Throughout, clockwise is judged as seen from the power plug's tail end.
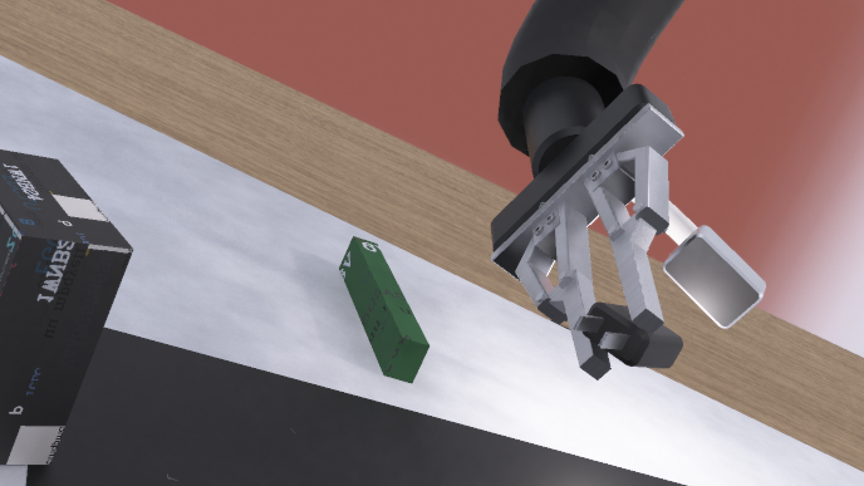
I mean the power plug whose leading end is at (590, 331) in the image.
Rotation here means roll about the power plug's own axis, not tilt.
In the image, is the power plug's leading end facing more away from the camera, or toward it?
toward
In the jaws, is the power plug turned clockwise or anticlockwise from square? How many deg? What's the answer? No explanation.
clockwise, 20 degrees
